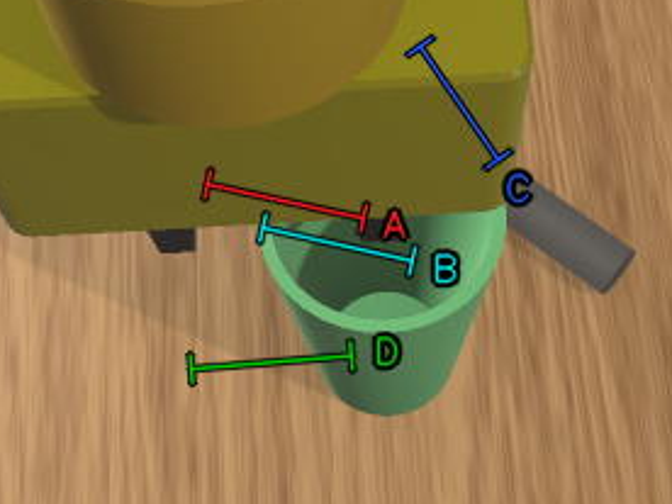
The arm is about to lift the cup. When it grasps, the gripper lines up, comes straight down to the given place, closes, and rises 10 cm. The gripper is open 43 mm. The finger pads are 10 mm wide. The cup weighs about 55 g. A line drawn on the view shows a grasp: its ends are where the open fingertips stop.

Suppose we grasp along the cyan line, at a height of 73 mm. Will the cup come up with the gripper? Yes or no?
Yes
